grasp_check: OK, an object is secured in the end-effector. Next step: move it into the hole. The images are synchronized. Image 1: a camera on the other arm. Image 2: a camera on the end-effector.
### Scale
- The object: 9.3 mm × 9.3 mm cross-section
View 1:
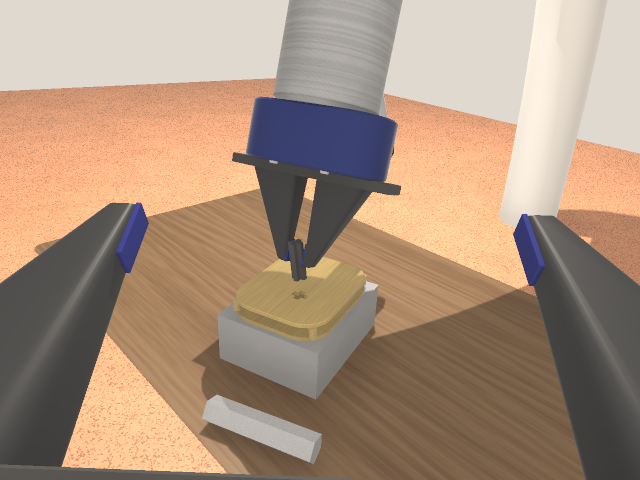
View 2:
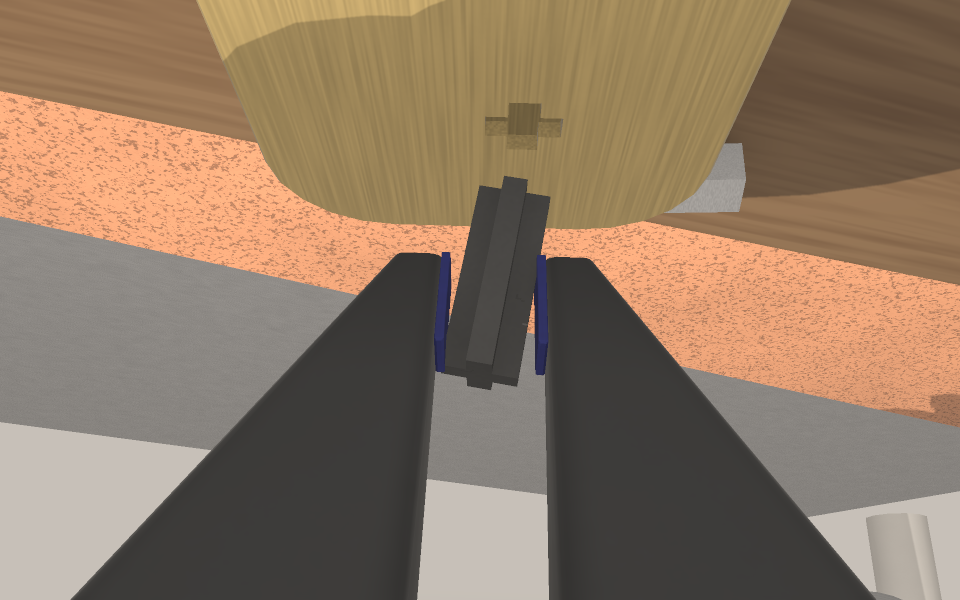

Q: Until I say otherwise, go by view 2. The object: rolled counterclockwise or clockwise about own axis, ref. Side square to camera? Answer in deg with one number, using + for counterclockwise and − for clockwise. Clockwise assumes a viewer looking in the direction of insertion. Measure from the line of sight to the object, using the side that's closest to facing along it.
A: 4
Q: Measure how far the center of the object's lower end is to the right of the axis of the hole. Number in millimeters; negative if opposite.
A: -1
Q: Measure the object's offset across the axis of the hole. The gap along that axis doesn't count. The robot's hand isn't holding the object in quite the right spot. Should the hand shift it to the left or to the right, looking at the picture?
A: It should shift it to the right.
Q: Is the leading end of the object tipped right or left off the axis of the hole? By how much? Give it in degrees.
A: 9 deg right
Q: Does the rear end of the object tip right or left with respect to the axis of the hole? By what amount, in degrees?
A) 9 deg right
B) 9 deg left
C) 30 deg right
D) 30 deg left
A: B
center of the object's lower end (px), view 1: (299, 278)
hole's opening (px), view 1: (299, 295)
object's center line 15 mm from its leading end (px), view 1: (297, 256)
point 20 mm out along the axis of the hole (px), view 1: (300, 268)
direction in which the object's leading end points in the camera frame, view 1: [0.09, 0.93, 0.36]
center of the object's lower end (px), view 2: (514, 197)
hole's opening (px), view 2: (523, 127)
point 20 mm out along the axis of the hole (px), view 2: (521, 256)
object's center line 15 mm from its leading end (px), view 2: (494, 299)
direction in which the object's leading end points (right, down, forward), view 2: [0.19, -0.90, 0.40]
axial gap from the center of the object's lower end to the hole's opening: 12 mm
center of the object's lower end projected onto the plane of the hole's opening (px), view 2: (516, 122)
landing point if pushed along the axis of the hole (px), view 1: (299, 293)
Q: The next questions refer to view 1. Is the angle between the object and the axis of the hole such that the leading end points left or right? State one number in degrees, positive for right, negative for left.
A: 7
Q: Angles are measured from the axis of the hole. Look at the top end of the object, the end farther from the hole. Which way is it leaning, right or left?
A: Left
